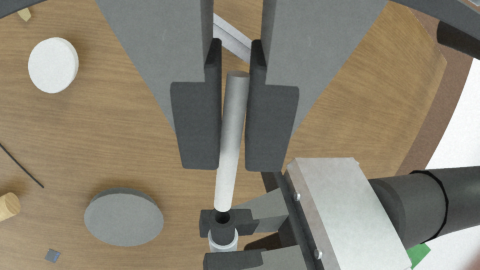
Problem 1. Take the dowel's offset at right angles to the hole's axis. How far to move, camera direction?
1.7 mm away from the camera.

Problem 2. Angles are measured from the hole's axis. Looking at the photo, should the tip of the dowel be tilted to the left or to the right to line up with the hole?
To the right.

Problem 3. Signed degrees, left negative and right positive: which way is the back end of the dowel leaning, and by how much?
+5°

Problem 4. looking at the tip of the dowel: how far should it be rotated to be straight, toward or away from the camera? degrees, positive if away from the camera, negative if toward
+11°
